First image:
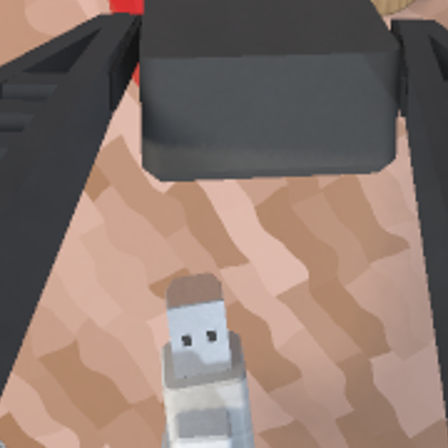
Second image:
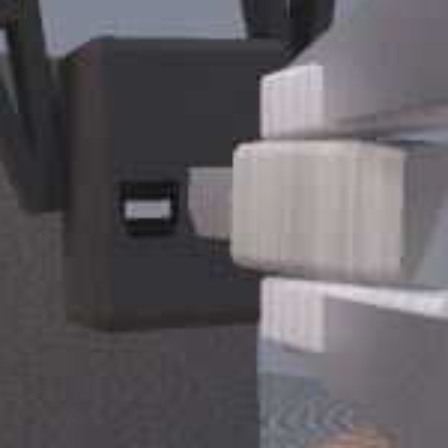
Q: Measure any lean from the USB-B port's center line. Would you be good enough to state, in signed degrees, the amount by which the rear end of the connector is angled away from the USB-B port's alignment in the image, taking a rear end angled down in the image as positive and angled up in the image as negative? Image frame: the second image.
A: +4.1°

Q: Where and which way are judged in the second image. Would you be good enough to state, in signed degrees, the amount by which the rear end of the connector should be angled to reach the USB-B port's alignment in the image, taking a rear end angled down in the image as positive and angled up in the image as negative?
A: -4.1°

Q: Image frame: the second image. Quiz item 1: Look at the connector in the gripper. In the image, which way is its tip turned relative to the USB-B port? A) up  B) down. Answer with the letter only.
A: A

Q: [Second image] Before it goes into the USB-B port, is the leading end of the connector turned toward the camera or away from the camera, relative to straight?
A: toward

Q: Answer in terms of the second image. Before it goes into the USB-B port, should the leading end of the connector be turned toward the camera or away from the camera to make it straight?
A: away

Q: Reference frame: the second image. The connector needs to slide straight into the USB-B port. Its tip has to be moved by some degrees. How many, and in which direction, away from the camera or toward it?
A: 5.5 degrees, away from the camera.

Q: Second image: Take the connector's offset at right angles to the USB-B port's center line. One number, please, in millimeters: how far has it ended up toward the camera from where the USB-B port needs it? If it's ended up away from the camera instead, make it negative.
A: +1.7 mm
